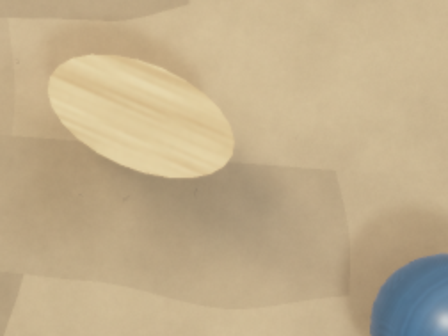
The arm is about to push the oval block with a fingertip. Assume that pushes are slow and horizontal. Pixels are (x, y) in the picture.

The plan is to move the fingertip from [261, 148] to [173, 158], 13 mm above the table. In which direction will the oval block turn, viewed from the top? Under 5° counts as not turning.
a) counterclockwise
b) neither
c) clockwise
c
